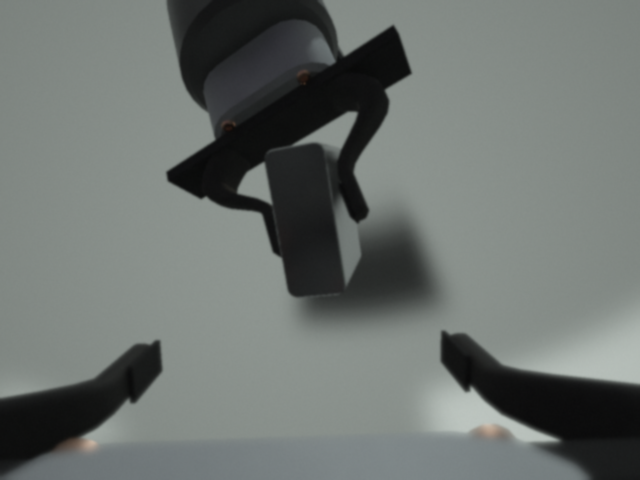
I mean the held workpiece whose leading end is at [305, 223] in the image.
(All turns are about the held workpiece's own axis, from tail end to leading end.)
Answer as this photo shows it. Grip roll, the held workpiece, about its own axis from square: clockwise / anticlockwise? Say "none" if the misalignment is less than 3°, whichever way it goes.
clockwise

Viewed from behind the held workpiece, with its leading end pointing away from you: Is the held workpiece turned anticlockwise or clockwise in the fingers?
anticlockwise

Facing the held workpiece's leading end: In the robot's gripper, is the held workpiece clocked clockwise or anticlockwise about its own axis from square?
clockwise

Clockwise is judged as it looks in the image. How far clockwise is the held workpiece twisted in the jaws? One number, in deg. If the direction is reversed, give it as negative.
18.9
